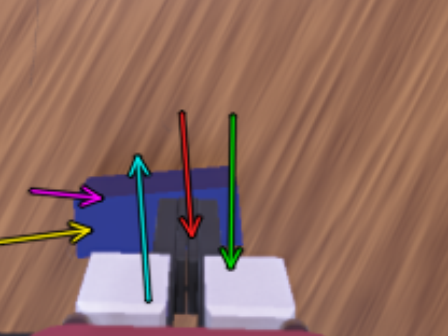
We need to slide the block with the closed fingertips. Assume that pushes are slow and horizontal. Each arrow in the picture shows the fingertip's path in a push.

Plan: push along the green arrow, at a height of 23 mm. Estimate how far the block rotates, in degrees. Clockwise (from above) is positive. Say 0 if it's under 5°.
53
